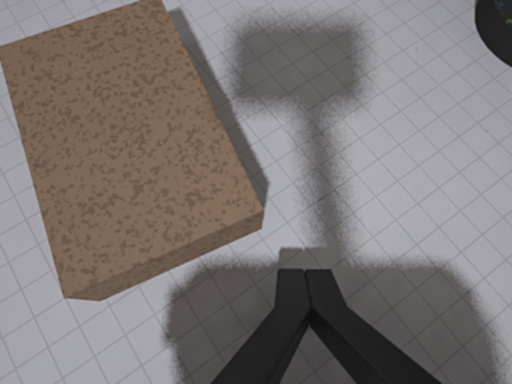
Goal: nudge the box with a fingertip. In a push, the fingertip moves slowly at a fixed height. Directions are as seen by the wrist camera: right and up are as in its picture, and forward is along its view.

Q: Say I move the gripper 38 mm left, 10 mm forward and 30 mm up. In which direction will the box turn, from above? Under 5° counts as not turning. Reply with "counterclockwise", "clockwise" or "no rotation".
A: no rotation

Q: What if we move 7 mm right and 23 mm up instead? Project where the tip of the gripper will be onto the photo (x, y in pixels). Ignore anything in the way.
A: [322, 215]

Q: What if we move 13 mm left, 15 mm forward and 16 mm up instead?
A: [266, 230]

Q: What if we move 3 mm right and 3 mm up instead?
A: [312, 272]
